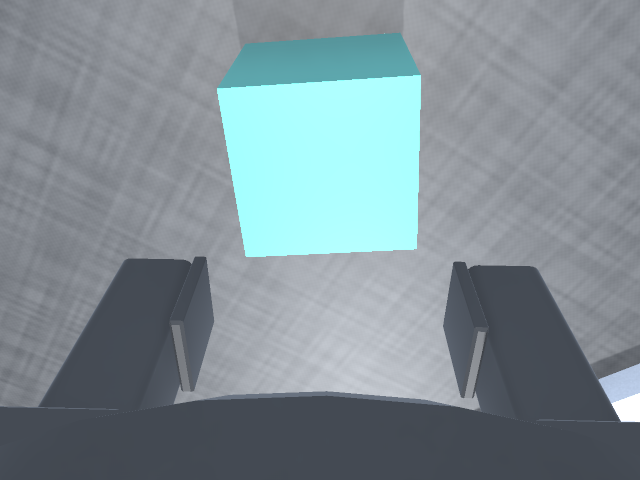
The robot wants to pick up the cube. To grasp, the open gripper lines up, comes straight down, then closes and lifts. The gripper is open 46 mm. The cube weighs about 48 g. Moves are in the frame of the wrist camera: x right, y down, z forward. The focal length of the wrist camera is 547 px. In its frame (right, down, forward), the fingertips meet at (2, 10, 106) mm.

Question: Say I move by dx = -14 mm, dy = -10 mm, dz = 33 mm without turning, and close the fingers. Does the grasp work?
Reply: No.
